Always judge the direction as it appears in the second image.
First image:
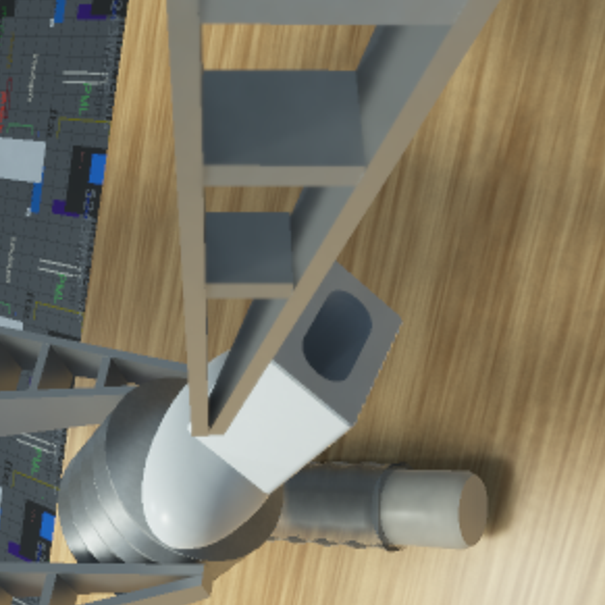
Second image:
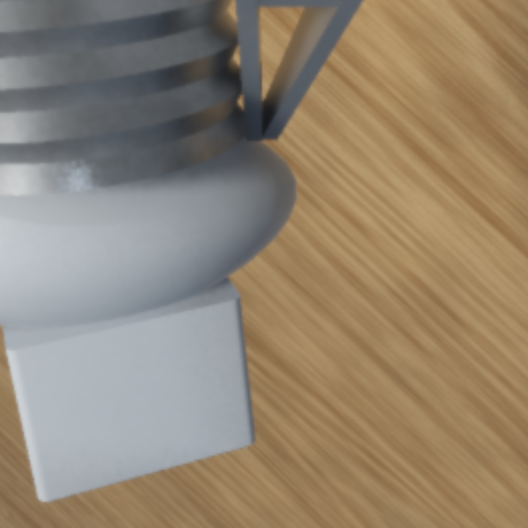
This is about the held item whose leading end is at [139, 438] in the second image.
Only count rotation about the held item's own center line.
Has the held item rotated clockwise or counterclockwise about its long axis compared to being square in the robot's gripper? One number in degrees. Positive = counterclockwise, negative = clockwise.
19
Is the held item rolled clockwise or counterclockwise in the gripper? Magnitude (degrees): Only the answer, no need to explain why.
counterclockwise, 19°
